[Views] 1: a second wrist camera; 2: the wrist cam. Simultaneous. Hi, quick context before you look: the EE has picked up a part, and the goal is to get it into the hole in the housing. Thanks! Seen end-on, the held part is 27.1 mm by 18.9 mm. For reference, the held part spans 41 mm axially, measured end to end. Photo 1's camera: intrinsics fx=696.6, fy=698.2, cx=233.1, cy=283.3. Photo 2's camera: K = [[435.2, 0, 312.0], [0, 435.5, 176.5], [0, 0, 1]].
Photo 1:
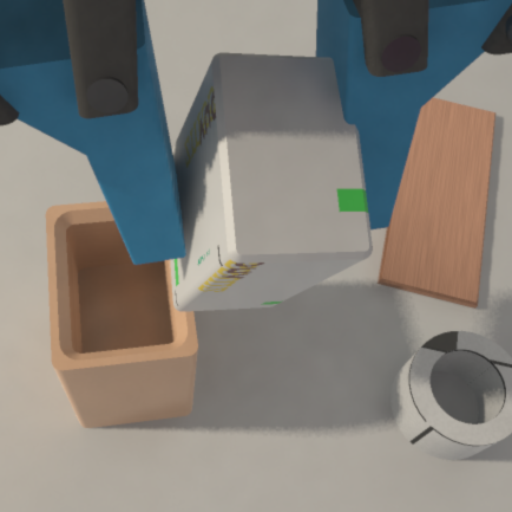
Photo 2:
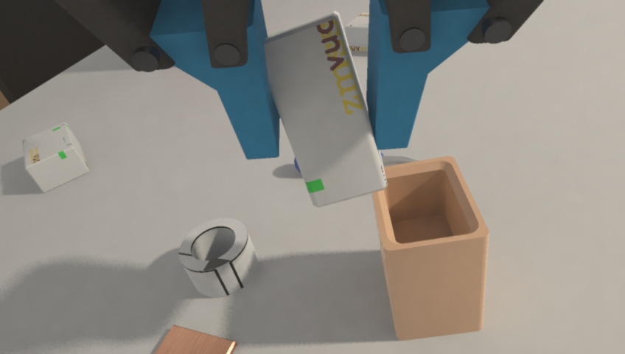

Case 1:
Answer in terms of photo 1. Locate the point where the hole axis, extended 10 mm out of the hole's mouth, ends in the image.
(115, 252)
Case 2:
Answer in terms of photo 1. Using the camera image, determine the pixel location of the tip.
(219, 236)
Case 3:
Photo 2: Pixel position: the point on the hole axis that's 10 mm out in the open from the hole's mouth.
(420, 171)
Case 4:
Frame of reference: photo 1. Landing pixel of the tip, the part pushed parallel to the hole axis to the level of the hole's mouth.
(215, 266)
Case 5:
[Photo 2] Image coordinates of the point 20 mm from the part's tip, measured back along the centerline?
(327, 109)
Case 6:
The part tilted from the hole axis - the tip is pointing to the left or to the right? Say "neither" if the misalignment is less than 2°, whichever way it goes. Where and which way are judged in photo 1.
Left
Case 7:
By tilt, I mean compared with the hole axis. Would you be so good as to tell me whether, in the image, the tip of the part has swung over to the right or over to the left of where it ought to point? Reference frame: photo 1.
It has swung 9° over to the left.
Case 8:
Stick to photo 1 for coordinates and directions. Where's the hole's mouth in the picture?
(119, 277)
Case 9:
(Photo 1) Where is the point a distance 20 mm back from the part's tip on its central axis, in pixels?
(248, 203)
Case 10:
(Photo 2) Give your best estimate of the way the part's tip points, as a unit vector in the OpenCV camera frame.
[0.32, 0.88, 0.35]
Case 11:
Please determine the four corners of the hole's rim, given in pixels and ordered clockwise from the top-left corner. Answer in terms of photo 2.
(380, 174), (444, 163), (472, 227), (395, 239)
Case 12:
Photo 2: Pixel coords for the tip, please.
(350, 178)
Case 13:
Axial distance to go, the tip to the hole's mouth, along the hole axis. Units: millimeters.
11.9 mm
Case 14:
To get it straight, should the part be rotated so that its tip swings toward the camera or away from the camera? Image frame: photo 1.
Toward the camera
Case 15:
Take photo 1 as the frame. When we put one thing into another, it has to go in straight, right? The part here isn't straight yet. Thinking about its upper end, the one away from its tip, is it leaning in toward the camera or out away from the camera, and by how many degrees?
In toward the camera, 15 degrees.
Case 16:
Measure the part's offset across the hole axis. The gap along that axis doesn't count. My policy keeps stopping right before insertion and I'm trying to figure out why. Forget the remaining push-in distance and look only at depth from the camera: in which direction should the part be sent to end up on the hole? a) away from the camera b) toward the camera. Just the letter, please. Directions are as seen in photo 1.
b
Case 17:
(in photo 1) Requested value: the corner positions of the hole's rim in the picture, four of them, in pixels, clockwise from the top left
(64, 219), (162, 211), (178, 339), (71, 350)
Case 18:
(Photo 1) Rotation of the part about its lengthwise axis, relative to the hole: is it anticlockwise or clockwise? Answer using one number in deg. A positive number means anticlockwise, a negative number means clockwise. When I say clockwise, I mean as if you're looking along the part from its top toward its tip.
-1
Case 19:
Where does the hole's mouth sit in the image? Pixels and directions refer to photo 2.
(422, 198)
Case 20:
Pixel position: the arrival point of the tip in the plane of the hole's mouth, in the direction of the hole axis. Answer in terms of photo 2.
(356, 210)
